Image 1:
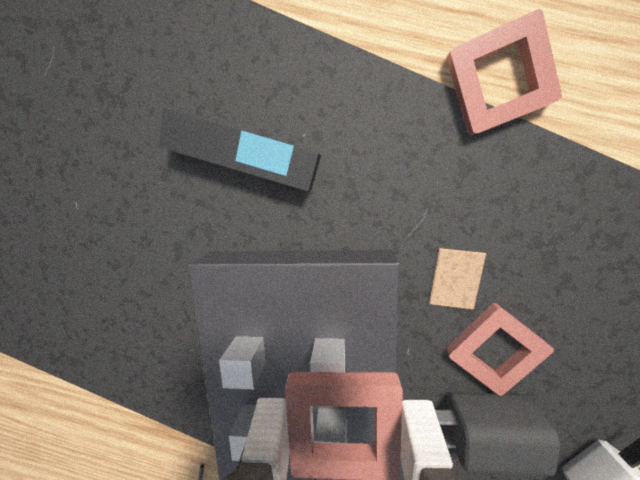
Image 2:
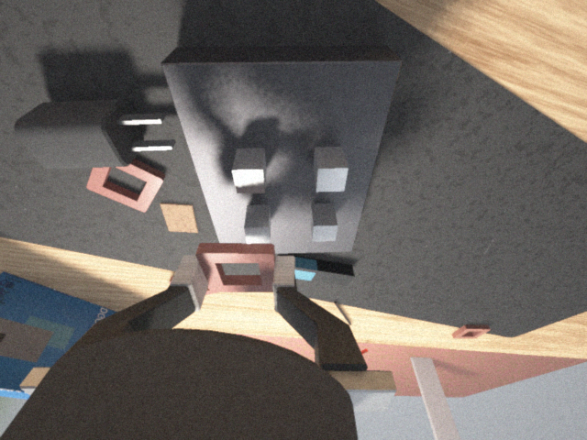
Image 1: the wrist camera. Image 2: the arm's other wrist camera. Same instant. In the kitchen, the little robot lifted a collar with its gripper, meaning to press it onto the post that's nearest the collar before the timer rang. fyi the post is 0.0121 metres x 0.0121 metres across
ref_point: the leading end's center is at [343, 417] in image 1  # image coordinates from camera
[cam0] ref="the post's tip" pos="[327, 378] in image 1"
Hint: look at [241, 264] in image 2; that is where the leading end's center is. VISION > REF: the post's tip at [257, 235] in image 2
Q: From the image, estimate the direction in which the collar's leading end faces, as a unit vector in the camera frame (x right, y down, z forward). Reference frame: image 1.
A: [0.06, -0.22, 0.97]
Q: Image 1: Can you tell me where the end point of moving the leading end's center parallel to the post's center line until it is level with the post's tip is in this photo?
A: [344, 378]
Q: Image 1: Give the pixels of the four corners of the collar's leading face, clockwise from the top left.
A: [288, 371], [398, 372], [396, 462], [294, 459]
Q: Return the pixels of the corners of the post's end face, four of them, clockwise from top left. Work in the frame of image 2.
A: [243, 227], [268, 227], [270, 242], [247, 243]
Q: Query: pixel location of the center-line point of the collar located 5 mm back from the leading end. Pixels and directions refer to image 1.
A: [343, 432]
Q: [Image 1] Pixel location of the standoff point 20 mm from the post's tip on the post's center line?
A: [322, 424]
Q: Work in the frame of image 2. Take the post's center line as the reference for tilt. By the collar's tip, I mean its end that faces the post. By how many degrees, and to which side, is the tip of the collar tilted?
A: 2.3° to the right
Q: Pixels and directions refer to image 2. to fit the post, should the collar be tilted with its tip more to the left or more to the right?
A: left
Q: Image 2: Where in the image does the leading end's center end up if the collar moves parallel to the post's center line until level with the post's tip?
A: [245, 235]
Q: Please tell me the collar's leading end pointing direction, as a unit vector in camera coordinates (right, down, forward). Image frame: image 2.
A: [0.01, -0.73, 0.69]
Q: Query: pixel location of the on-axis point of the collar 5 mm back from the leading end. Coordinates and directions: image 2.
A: [240, 273]
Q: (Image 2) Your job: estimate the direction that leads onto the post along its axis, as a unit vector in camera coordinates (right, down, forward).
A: [-0.03, -0.72, 0.69]
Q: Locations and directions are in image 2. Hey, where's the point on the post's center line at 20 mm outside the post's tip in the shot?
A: [254, 268]
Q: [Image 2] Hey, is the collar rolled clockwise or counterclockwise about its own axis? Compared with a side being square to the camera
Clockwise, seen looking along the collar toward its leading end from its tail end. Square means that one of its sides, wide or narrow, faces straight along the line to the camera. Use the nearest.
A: Counterclockwise
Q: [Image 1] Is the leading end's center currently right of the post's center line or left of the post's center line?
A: Right
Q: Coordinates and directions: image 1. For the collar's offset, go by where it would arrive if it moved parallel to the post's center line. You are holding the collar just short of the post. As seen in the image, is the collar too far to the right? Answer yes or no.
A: Yes
